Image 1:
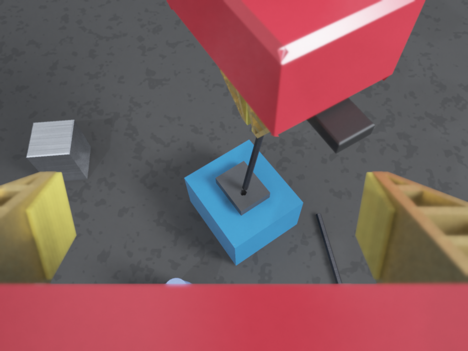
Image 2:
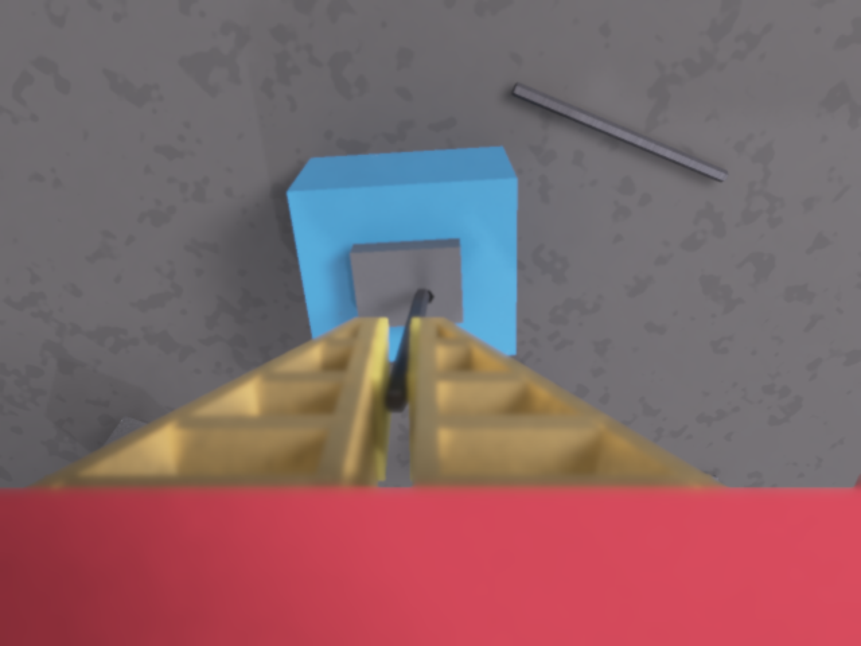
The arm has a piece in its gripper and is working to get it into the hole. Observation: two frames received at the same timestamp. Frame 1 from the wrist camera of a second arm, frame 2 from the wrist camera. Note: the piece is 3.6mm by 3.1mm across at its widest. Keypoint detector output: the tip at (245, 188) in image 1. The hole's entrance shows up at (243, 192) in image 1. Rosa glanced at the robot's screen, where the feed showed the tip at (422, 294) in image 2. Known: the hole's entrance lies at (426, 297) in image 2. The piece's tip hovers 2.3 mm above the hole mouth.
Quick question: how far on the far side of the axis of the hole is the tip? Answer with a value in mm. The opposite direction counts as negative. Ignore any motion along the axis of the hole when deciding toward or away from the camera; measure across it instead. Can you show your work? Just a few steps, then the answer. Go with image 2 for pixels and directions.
Image 2: tip at (422, 294), hole at (426, 297)
Image 1: tip at (245, 188), hole at (243, 192)
Let g be the gap along the axis, d the offset away from image 2's camera, and s the offset to the right in image 2
s ≈ -1.0 mm
In image 2 it looks -0.6 mm out along the axis: 0.44 g + 0.9 d + 0.01 s = -0.6
In image 1 it looks 2.6 mm out along the axis: 0.45 g - 0.45 d - 0.77 s = 2.6
Solving: g = 2.3 mm, d = -1.8 mm
=> -1.8

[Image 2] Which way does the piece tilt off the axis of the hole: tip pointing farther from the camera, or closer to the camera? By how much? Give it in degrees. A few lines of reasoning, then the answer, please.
If it were straight, the piece would be seen about 26° from end-on
It's seen about 13° from end-on
Its rear end leans 26 - 13 = 13° closer to the camera, so its tip points farther from the camera
=> farther, 13°

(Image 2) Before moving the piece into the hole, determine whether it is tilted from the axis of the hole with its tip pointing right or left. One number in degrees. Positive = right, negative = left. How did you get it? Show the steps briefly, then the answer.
Tip at (422, 294)
50 mm back along its center line: (404, 364)
If it were straight, that would be at (418, 423)
The difference has a component of 14.6 px left
At about 6.01 px/mm, that's 14.6 / 6.01 = 2.4 mm
Its rear end leans asin(2.4 / 50) = 3° that way, so its tip points right
=> 3
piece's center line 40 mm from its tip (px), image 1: (258, 140)
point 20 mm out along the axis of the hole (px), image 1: (243, 175)
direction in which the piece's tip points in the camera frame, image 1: [-0.15, 0.61, 0.78]
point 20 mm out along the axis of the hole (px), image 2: (425, 337)
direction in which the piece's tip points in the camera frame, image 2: [0.04, -0.27, 0.96]
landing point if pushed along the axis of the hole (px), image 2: (422, 290)
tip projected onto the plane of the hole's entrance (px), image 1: (245, 189)

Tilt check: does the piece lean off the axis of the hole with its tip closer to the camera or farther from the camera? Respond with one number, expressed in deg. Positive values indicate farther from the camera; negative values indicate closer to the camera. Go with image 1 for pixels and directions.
-9
